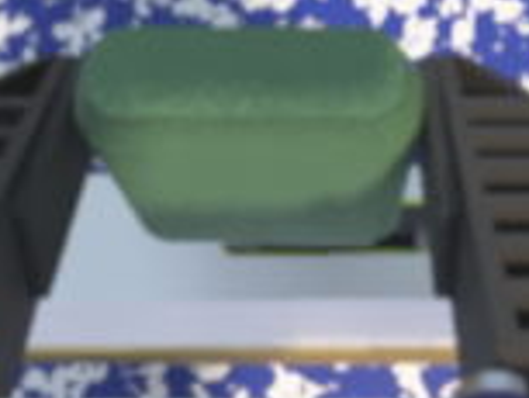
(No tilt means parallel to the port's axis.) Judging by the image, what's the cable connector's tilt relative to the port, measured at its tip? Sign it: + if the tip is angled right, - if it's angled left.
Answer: -10°

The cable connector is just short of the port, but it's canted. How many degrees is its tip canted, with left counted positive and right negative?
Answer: +10°

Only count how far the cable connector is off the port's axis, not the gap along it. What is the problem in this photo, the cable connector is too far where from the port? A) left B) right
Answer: A

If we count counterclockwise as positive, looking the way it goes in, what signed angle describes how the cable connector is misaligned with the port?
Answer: 2°

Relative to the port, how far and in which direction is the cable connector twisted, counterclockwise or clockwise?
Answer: It's twisted 2° counterclockwise.

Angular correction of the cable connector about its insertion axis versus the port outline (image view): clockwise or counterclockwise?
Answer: clockwise
